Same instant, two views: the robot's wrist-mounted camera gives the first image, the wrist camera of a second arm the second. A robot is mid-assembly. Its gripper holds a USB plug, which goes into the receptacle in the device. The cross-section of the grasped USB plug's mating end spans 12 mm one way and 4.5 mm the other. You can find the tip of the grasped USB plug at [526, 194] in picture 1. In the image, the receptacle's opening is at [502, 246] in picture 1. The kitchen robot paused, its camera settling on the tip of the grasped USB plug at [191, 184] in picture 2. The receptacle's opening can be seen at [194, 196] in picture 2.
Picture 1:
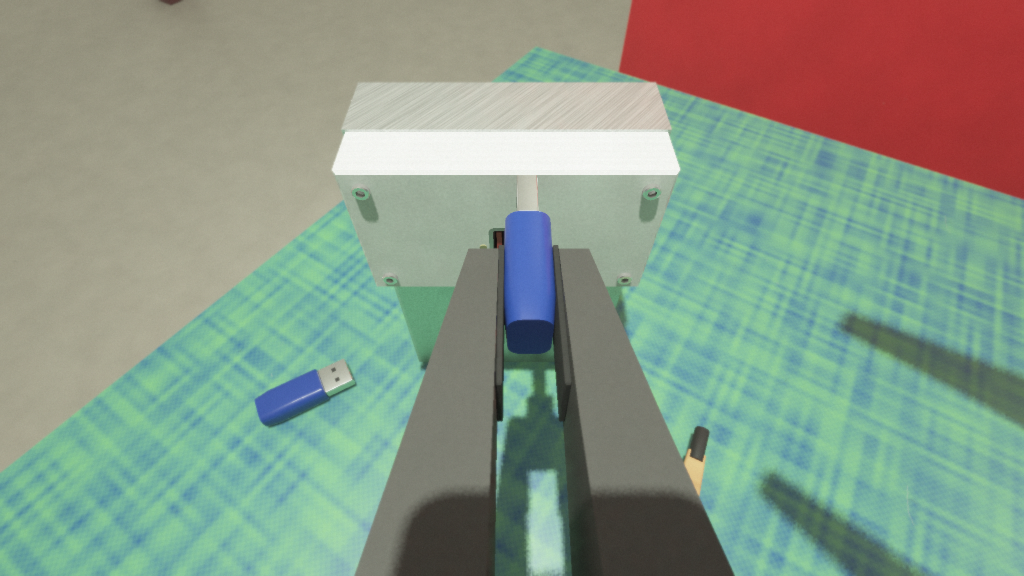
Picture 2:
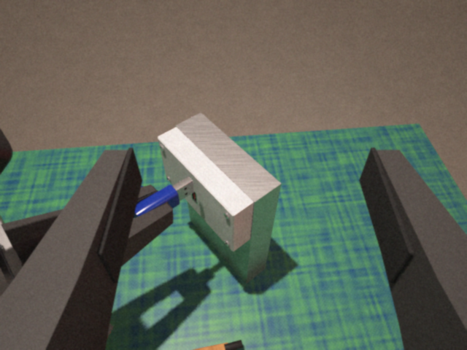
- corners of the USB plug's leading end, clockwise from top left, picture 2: [188, 176], [192, 180], [194, 192], [190, 187]
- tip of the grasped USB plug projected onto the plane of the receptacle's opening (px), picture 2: [196, 181]
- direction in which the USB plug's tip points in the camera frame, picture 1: [0.00, -0.80, 0.60]
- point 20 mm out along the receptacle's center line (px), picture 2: [169, 211]
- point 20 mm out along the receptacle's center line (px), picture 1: [501, 307]
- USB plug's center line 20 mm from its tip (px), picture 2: [163, 201]
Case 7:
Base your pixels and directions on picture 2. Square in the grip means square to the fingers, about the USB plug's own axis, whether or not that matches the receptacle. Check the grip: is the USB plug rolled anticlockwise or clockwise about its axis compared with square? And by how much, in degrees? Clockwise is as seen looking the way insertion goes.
0°
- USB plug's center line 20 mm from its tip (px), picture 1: [527, 261]
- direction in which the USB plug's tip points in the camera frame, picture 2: [0.77, -0.49, 0.41]
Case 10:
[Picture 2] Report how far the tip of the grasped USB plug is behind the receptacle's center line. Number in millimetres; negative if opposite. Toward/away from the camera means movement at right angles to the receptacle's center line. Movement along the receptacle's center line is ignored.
-22
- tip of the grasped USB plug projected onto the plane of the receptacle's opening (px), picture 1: [526, 182]
